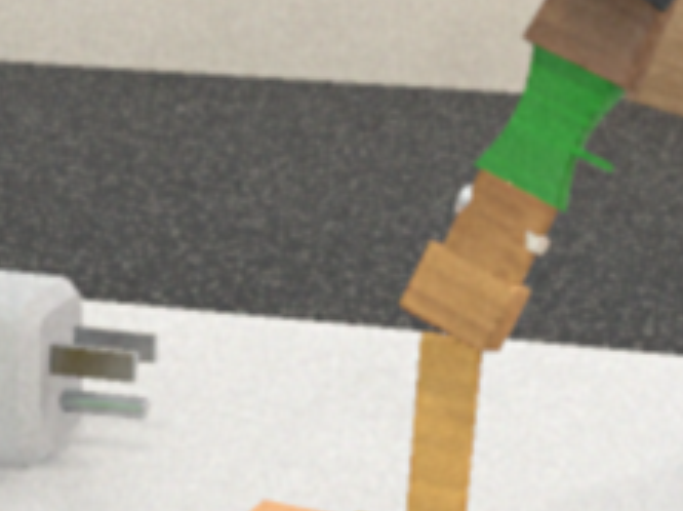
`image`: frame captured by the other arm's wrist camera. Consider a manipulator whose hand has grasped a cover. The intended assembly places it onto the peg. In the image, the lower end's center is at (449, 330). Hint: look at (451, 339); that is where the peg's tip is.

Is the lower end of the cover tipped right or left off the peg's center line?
Left

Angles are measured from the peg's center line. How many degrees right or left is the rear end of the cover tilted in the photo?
21° right.

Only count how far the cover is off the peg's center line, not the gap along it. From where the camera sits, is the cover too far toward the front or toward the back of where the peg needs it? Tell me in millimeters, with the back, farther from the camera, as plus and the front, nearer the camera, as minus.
-4 mm

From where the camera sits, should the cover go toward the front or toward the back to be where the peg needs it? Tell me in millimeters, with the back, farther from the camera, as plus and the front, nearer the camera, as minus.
+4 mm

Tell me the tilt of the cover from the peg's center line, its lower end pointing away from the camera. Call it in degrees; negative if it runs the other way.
-7

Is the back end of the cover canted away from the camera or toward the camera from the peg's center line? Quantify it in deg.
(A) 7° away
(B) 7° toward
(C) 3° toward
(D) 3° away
A

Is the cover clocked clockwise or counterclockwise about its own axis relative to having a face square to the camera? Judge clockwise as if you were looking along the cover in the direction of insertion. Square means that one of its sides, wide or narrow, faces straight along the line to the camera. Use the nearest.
Clockwise

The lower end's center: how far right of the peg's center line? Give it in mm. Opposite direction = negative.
0
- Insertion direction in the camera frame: [-0.12, 0.94, 0.32]
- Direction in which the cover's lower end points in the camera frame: [-0.45, 0.88, 0.16]
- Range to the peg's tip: 16.0 cm
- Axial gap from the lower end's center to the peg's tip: 2 mm
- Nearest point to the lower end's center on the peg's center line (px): (453, 320)
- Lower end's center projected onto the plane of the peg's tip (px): (447, 349)
